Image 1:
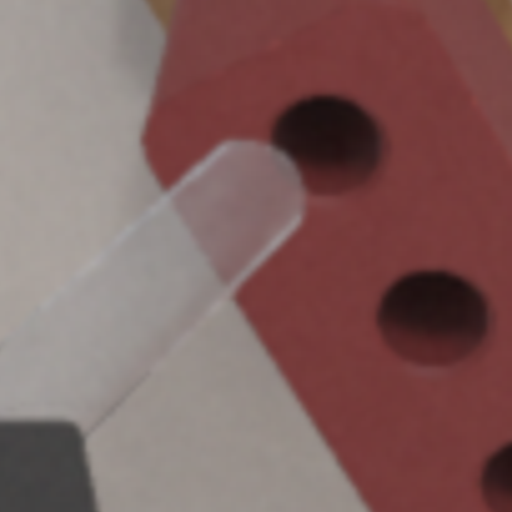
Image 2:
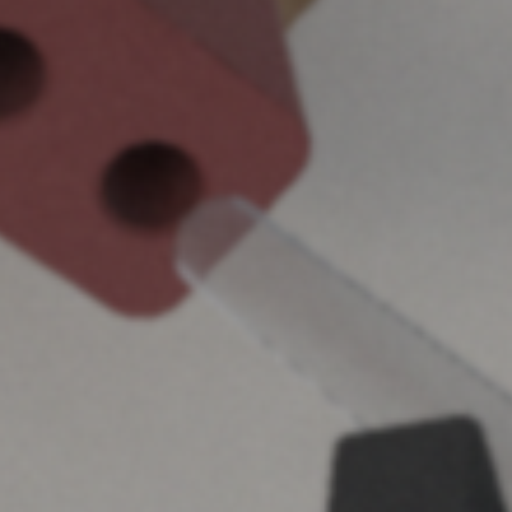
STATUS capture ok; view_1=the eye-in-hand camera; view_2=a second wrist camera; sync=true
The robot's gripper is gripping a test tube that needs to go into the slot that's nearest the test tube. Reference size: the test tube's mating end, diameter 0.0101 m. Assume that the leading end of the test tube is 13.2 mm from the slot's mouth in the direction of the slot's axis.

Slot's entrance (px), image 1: (325, 149)
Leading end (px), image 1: (257, 187)
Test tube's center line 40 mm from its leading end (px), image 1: (47, 387)
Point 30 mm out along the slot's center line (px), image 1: (317, 288)
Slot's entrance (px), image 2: (152, 188)
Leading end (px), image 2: (217, 241)
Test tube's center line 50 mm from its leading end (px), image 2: (457, 431)
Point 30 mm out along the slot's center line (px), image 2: (163, 333)
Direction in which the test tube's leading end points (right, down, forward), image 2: [-0.51, -0.23, 0.83]
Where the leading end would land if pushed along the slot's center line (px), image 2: (209, 182)
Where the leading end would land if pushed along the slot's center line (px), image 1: (263, 131)

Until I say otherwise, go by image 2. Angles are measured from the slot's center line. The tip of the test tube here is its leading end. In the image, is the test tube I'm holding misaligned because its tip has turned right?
No

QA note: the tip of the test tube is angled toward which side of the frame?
Left

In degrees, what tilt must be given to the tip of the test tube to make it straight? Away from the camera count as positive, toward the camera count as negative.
-7°

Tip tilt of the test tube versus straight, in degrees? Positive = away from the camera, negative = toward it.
+7°

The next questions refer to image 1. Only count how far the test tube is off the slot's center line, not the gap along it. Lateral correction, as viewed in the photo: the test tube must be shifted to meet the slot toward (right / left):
Right

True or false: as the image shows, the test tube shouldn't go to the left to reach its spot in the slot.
True
